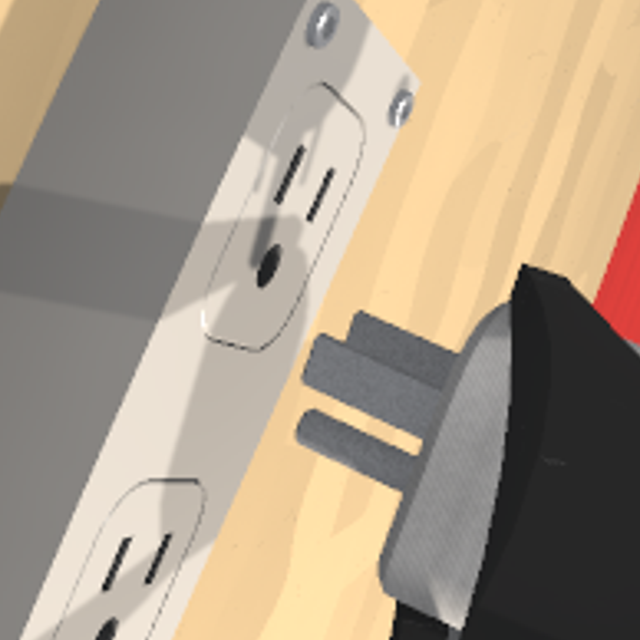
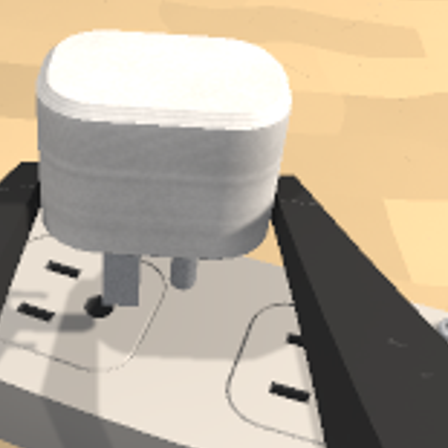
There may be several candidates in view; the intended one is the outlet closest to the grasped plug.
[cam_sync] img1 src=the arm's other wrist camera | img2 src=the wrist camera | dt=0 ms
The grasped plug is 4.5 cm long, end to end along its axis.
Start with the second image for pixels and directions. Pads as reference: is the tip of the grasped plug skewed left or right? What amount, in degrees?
Left, 1 degree

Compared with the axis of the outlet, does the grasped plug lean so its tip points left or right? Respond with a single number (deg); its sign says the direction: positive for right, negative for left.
-1

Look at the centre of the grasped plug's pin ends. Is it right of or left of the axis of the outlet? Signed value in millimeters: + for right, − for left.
+15.1

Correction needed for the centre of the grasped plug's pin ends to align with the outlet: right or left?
Left

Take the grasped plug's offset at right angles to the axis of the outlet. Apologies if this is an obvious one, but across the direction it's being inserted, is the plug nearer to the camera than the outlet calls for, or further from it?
nearer

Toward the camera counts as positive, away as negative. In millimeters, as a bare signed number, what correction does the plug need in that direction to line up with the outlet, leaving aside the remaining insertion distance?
-6.1

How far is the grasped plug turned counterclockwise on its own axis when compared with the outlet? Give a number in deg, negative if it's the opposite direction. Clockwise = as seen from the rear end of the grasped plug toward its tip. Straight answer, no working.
+19

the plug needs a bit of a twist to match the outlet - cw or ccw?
cw

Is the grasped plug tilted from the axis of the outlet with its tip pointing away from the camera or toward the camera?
Toward
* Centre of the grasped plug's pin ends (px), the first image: (316, 381)
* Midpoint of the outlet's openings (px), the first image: (288, 222)
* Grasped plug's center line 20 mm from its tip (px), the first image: (466, 451)
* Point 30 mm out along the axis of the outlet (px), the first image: (509, 318)
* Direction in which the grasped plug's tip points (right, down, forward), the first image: [-0.90, -0.36, 0.25]
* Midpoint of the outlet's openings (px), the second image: (72, 297)
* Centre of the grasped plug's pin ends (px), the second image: (150, 280)
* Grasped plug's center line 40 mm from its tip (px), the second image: (163, 93)
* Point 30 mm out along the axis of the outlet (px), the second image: (65, 182)
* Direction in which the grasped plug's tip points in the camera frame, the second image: [-0.07, 0.79, 0.61]
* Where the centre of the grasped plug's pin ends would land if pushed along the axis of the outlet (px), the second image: (148, 320)
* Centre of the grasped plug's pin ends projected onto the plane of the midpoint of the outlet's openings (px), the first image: (235, 343)
